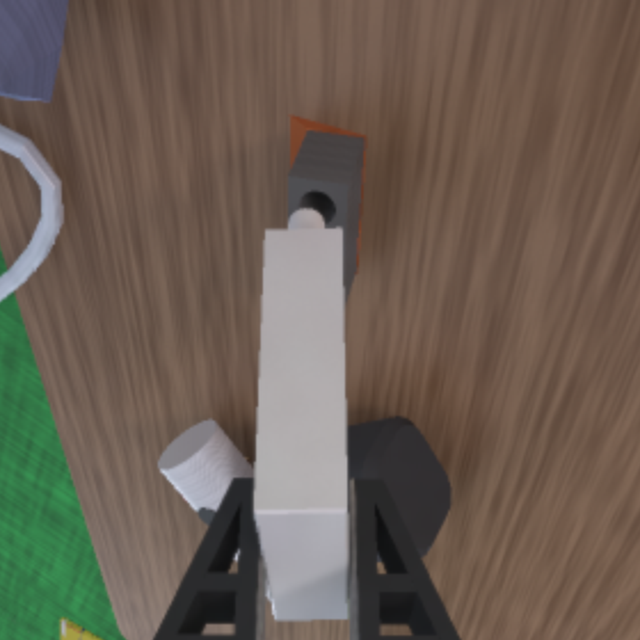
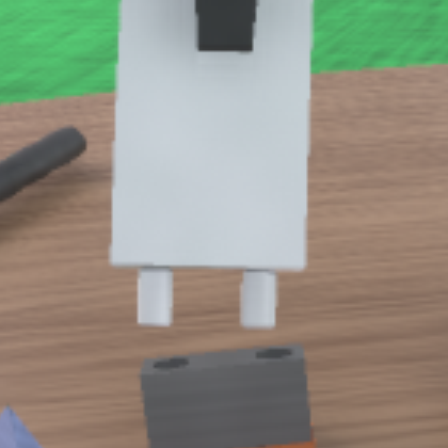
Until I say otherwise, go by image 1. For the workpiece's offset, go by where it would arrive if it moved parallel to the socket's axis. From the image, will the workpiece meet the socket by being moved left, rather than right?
No
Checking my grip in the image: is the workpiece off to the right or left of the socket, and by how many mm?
Left, 0.7 mm
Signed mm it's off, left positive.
0.7 mm
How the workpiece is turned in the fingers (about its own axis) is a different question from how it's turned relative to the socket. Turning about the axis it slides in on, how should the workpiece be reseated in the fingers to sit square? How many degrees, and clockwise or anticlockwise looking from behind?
2.9 degrees clockwise
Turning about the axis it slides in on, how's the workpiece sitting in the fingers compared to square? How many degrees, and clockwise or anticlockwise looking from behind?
2.9 degrees anticlockwise
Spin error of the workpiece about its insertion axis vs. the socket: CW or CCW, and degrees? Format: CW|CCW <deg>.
CCW 2.6
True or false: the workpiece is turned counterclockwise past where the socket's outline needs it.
True
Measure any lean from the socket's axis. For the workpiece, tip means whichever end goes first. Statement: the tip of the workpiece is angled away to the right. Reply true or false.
false
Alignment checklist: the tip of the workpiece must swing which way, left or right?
right
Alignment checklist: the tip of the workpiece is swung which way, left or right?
left
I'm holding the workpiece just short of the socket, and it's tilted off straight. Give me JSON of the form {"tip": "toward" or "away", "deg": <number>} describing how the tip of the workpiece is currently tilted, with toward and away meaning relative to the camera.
{"tip": "toward", "deg": 2.9}
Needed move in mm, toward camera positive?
-2.2 mm
